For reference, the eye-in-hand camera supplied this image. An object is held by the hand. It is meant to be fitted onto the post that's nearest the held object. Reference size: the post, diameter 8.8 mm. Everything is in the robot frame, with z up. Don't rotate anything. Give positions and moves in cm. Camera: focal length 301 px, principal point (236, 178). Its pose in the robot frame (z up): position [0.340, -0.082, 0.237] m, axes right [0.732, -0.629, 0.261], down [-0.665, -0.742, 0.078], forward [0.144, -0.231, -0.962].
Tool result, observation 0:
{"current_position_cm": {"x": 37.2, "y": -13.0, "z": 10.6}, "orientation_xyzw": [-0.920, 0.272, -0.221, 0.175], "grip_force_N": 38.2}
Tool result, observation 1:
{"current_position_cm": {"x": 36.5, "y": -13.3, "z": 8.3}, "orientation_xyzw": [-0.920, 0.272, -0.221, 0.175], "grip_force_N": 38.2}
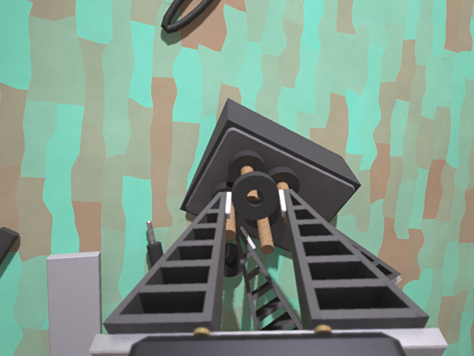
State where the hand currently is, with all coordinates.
{"x": 36.5, "y": -13.3, "z": 8.3}
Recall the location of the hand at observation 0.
{"x": 37.2, "y": -13.0, "z": 10.6}
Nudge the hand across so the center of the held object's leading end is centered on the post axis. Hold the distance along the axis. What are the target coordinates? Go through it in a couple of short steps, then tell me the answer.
Now at {"x": 36.5, "y": -13.3, "z": 8.3}
Move by {"x": -0.6, "y": -0.6, "z": -0.4}
x: 36.5 - 0.6 = 35.9
y: -13.3 - 0.6 = -13.9
z: 8.3 - 0.4 = 7.9
Answer: {"x": 35.9, "y": -13.9, "z": 7.9}
